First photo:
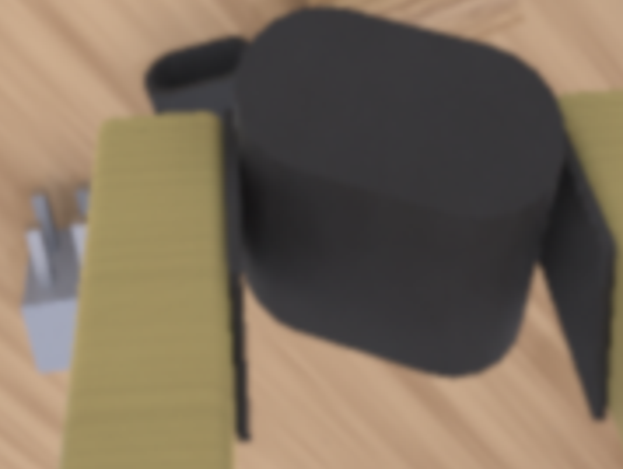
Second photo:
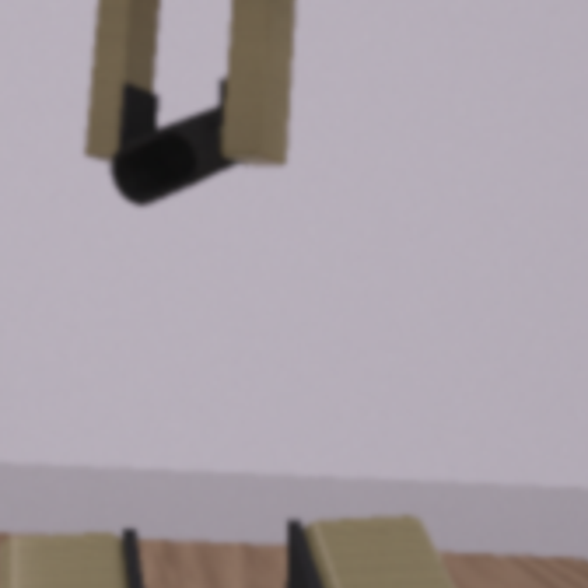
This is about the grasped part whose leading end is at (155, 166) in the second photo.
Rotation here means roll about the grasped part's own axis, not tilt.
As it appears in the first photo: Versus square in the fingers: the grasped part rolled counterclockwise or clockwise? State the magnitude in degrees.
Clockwise, 21°
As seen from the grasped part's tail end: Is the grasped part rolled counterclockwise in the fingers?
No
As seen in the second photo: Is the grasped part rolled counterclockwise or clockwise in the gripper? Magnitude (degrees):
Counterclockwise, 21°
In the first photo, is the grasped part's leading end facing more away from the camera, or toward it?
Away
